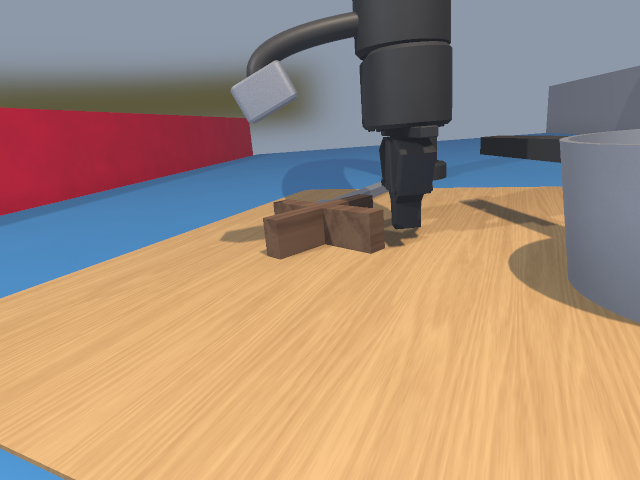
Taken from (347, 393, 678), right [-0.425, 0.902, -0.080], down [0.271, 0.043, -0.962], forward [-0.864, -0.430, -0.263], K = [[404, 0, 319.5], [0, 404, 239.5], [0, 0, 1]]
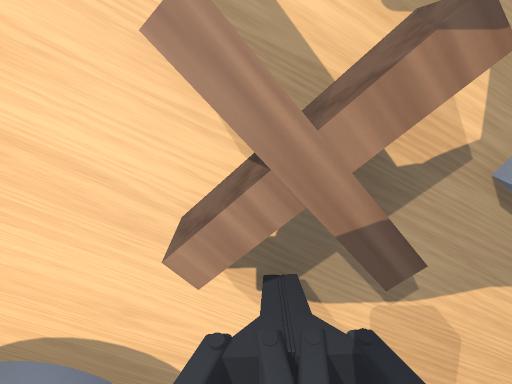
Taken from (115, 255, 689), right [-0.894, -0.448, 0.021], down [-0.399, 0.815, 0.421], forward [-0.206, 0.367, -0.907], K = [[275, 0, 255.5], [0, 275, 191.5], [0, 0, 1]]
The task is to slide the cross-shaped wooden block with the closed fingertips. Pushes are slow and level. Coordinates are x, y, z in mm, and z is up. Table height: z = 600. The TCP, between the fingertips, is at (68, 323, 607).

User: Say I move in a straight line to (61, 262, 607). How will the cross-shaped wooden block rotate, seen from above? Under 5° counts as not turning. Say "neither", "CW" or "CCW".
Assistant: CCW
